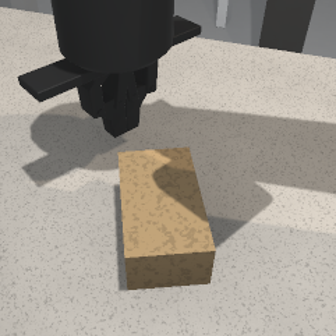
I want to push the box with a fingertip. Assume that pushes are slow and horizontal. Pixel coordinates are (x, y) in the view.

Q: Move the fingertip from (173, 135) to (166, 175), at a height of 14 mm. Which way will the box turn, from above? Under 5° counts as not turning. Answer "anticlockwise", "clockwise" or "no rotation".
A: no rotation
